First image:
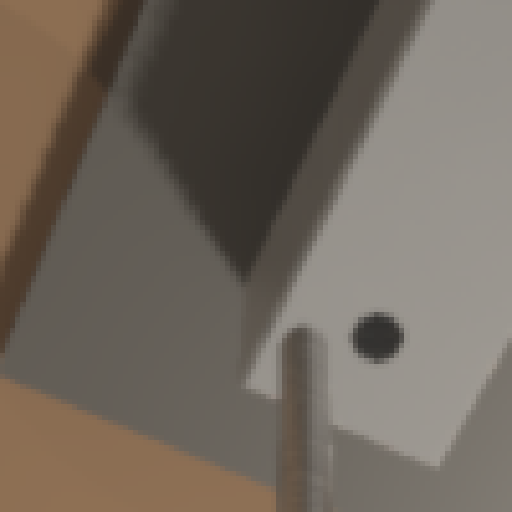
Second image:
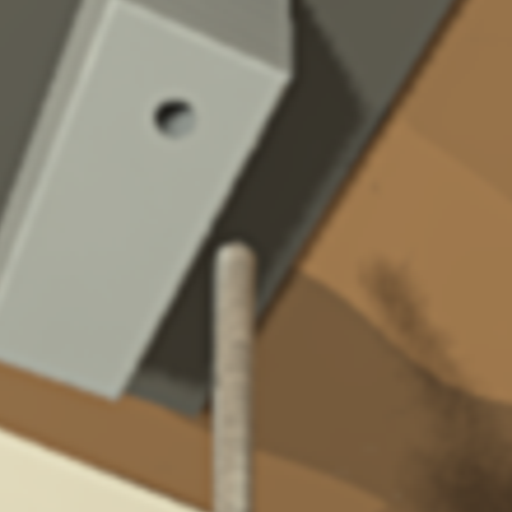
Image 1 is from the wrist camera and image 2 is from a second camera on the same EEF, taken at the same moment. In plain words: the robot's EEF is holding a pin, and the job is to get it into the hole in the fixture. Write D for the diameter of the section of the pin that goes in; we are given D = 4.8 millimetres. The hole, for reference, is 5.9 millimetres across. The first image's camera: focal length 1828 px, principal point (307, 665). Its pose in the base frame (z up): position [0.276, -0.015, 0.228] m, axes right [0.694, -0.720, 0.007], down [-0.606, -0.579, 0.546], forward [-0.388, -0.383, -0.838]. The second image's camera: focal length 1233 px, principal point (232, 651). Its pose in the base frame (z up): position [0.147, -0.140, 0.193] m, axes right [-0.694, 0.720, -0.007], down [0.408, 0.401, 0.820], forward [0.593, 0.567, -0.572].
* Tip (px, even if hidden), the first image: (303, 346)
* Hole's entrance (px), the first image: (377, 338)
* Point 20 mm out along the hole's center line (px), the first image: (385, 414)
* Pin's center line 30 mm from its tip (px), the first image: (304, 468)
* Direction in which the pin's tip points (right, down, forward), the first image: [-0.01, -0.50, 0.86]
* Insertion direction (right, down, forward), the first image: [-0.01, -0.55, 0.84]
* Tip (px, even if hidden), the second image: (235, 256)
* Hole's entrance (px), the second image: (175, 119)
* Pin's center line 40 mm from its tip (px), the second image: (234, 490)
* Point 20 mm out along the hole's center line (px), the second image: (169, 208)
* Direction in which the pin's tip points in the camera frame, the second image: [0.01, -0.85, 0.53]
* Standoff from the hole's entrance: 20 mm
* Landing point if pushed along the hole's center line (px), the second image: (236, 168)
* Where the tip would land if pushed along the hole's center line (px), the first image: (302, 274)
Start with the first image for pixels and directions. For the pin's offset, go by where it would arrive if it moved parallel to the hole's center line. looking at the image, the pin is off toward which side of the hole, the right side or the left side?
the left side
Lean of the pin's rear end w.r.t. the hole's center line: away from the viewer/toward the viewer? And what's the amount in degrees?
Toward, 3°
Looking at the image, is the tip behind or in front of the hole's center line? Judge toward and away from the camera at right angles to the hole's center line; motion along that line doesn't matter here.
In front
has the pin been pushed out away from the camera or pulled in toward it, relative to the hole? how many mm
pulled in toward the camera, 8 mm
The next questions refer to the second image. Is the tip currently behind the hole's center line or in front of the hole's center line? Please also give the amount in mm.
Behind, 7 mm
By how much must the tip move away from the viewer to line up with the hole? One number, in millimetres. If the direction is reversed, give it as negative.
-7
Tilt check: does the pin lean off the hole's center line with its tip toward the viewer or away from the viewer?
Toward
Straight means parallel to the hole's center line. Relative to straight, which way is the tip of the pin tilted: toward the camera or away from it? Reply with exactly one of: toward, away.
toward
